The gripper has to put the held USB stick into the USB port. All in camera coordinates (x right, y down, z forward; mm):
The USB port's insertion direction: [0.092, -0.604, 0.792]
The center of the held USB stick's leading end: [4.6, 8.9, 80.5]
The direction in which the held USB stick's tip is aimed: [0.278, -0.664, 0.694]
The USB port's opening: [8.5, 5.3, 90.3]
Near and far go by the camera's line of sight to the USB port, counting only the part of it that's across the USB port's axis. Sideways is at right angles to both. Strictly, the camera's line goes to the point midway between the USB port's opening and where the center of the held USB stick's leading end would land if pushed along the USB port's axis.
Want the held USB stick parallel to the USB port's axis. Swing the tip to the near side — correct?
no
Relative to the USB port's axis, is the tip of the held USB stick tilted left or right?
right
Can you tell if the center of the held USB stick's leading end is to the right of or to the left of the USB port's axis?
left
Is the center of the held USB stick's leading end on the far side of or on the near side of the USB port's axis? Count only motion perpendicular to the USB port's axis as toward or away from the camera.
near side
